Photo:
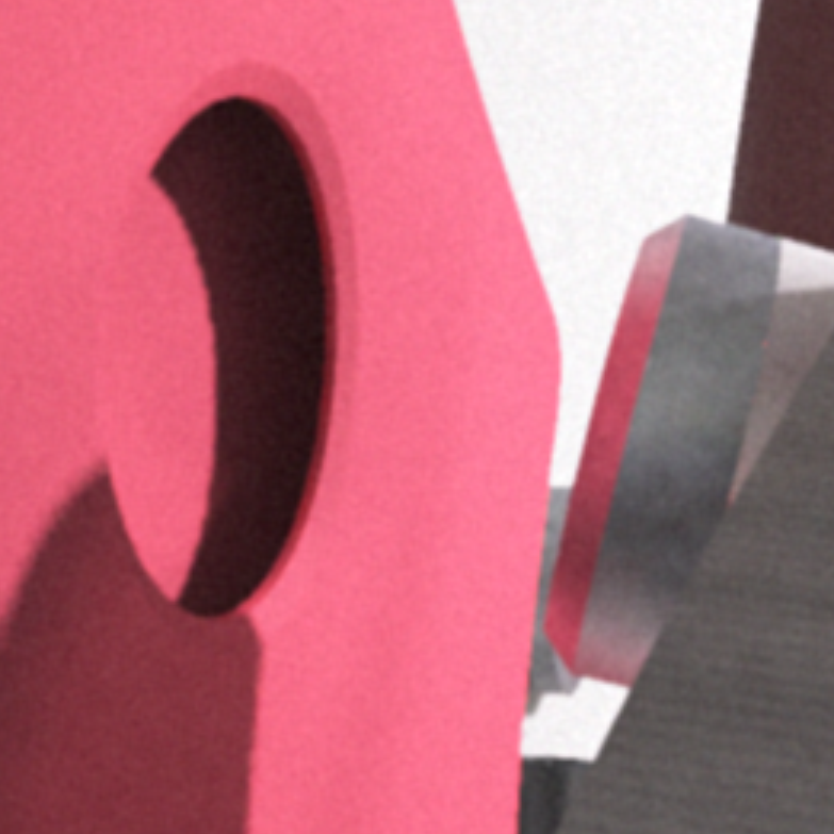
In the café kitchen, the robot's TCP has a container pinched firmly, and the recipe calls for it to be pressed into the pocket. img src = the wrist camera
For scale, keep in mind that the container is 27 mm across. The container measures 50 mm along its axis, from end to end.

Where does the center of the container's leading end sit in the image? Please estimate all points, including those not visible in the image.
[590, 433]

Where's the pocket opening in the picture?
[252, 358]

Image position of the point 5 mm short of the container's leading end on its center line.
[673, 455]

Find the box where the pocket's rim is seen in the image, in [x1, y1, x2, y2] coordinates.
[117, 94, 348, 619]

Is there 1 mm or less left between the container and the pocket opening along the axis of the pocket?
no

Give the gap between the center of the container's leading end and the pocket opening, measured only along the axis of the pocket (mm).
22.7 mm

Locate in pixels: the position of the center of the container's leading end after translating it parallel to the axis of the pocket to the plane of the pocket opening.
[240, 413]

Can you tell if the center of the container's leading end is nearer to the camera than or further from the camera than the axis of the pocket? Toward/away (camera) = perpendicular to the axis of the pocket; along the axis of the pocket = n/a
nearer

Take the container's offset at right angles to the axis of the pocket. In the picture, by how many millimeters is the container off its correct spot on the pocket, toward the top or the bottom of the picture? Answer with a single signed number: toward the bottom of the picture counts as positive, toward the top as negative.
+3.3 mm

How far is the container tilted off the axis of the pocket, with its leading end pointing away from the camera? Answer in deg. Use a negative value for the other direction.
-10

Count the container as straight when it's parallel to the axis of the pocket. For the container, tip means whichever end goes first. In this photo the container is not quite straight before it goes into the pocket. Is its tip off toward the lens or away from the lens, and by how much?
Toward the lens, 10°

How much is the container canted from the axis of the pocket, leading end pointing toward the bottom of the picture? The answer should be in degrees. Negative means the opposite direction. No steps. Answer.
-12

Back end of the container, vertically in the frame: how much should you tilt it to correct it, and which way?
12°, up
